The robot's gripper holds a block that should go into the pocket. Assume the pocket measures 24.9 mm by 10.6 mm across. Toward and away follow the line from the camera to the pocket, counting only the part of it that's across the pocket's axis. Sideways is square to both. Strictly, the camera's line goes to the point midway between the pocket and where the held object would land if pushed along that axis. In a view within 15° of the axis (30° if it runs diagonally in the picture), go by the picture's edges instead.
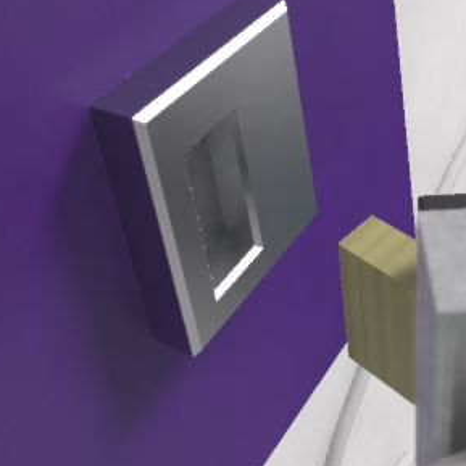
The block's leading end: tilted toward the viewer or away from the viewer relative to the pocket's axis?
away
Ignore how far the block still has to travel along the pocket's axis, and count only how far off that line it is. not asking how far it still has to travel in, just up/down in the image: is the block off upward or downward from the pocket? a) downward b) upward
a
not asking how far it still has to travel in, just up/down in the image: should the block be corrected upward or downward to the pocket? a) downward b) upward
b
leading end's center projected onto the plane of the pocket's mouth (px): (229, 240)
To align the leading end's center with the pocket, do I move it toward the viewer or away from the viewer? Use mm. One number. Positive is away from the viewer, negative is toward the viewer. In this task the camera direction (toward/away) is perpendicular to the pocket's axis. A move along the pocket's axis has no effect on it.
-4
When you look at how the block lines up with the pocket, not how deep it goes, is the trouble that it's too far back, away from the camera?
Yes
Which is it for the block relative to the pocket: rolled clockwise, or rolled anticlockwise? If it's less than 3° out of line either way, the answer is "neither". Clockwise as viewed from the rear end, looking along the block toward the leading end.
neither
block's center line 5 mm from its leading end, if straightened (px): (392, 299)
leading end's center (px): (358, 287)
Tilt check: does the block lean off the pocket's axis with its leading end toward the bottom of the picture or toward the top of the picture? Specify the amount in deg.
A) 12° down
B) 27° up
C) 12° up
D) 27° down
C
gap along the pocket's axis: 22 mm
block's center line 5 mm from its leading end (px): (387, 306)
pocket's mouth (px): (226, 205)
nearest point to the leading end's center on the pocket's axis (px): (357, 248)
